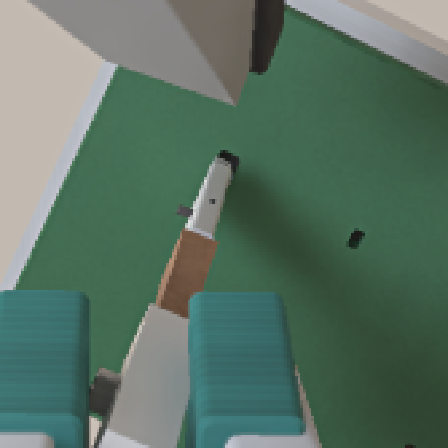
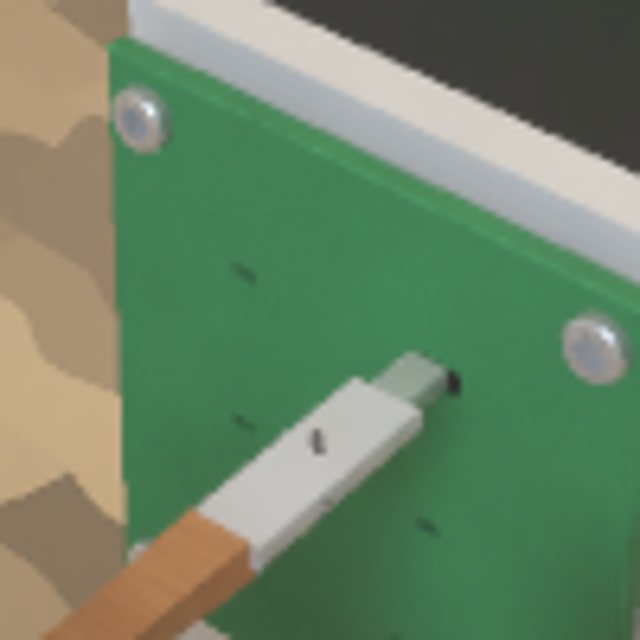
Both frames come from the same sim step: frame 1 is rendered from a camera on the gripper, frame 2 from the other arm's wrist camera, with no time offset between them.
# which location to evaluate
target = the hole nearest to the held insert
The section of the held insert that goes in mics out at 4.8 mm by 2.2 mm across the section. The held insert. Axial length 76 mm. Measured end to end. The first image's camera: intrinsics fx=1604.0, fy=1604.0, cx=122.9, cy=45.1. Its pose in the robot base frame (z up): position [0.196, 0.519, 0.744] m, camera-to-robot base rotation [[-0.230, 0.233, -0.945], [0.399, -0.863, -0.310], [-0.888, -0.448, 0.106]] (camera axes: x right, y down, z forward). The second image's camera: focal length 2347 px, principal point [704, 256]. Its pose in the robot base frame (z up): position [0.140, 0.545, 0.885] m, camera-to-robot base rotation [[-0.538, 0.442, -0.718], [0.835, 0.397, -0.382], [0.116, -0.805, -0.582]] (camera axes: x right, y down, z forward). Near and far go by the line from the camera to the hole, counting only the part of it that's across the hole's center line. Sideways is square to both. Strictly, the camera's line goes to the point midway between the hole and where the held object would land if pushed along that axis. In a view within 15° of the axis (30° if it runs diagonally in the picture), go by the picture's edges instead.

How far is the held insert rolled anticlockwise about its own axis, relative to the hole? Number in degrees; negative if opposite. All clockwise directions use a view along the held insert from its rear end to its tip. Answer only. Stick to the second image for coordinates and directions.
+3

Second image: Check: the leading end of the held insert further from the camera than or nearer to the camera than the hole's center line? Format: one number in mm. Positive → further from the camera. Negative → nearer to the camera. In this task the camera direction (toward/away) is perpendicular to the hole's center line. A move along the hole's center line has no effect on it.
0.0

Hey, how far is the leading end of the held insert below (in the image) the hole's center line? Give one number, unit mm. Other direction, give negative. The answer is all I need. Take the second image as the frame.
-0.9

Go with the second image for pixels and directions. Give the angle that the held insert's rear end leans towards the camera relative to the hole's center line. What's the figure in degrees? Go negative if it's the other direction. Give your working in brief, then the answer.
If it were straight, the held insert would be seen about 51° from end-on
It's seen about 55° from end-on
Its rear end leans 55 - 51 = 4° further from the camera, so its tip points nearer to the camera
Answer: -4

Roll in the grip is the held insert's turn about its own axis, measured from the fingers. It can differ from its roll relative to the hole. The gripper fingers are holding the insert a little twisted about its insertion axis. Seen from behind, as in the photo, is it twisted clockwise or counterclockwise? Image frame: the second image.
Clockwise

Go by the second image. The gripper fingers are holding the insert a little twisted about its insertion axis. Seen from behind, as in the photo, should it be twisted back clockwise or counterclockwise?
Counterclockwise

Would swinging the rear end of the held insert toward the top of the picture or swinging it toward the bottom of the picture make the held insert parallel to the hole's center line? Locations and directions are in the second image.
up

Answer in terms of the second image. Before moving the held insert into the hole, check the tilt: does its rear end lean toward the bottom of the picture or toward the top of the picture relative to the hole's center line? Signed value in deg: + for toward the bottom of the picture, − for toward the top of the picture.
+2
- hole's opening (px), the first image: [222, 171]
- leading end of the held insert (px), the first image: [216, 174]
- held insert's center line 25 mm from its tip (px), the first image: [192, 251]
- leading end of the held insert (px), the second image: [428, 368]
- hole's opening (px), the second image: [436, 374]
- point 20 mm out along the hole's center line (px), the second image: [292, 485]
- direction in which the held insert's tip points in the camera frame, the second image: [0.55, -0.50, 0.67]
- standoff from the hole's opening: 0.2 mm
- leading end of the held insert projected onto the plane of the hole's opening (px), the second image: [430, 367]
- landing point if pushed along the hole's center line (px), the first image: [216, 174]
